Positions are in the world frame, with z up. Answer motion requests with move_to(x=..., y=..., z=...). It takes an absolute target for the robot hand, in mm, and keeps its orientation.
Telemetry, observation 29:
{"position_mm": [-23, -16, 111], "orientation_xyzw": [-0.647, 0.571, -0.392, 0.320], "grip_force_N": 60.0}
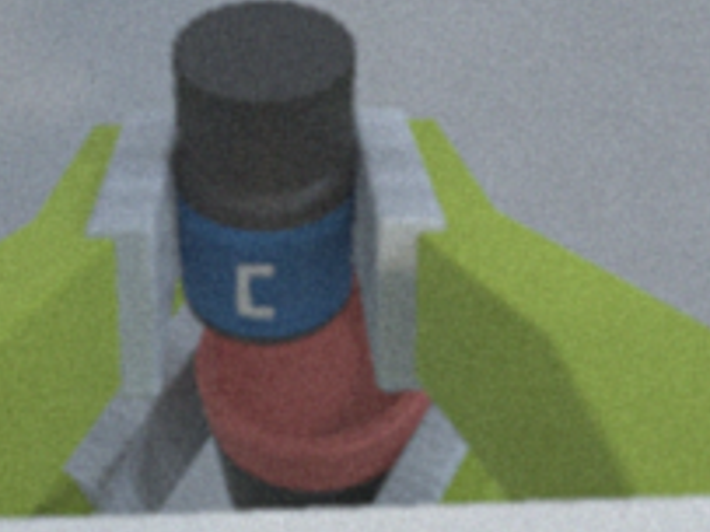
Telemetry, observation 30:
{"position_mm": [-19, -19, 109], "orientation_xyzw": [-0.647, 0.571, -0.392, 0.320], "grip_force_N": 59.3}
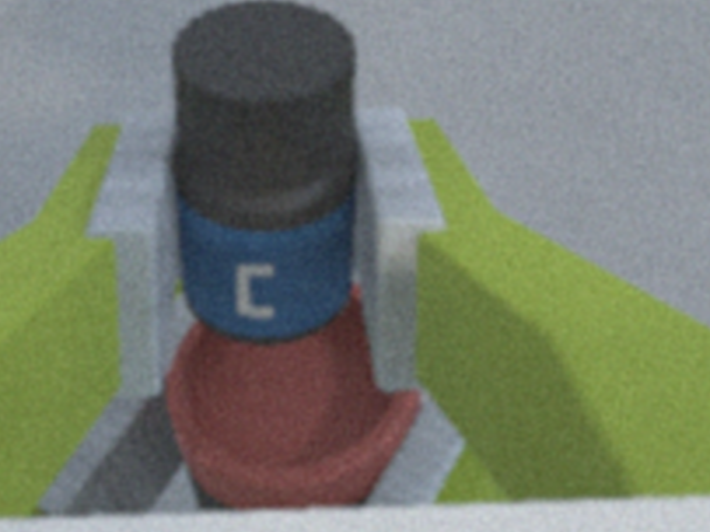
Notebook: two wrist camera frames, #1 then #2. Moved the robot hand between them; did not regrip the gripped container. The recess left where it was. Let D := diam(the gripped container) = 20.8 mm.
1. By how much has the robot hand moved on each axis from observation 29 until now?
[4, -3, -2]
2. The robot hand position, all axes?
[-19, -19, 109]
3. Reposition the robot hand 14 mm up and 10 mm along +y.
move_to(x=-19, y=-9, z=123)
